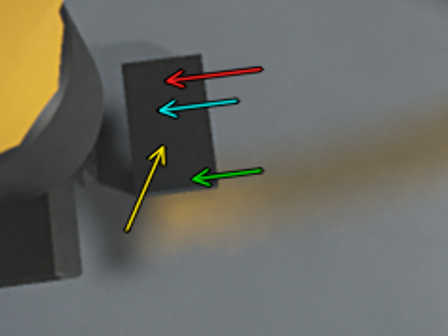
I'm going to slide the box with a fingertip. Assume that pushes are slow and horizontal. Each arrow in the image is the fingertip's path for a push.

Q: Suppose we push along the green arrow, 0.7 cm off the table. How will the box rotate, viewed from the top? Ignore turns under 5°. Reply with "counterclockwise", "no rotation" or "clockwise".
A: clockwise
